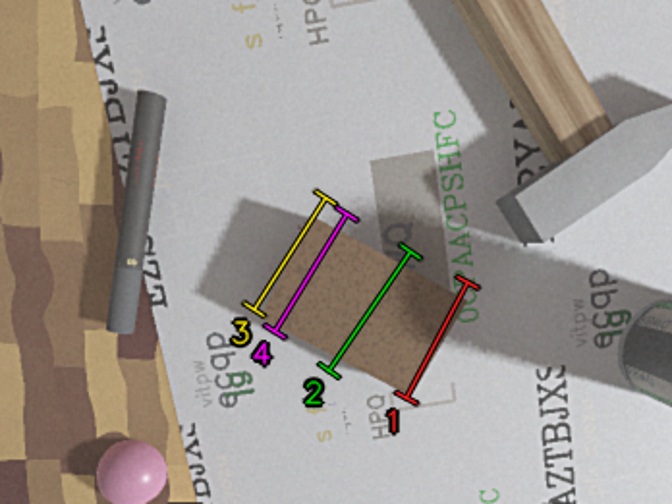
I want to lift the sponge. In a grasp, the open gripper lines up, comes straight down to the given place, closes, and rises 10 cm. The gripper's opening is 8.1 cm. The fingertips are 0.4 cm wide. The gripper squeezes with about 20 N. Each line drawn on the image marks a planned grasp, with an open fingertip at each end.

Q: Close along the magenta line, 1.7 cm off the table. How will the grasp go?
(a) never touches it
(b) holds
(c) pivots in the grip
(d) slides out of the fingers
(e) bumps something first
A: b
